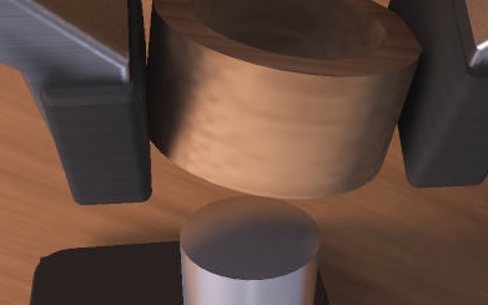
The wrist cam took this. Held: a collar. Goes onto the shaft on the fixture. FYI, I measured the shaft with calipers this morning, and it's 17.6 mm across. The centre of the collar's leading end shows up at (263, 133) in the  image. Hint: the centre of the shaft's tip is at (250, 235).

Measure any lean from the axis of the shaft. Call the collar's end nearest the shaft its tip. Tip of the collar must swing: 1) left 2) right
2
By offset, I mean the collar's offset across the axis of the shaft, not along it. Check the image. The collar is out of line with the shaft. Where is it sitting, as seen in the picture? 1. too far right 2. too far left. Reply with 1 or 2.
1
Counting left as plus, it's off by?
-1 mm
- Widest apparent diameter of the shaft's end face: 141 px
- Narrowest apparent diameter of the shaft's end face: 84 px
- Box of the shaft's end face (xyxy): [180, 195, 320, 280]
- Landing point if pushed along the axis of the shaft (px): (260, 210)
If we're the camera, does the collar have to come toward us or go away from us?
toward us
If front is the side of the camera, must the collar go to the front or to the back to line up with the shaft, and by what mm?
To the front, 5 mm.
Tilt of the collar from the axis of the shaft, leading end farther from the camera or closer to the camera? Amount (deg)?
2 deg closer
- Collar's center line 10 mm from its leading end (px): (281, 49)
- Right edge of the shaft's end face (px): (320, 236)
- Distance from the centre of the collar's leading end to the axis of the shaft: 6 mm
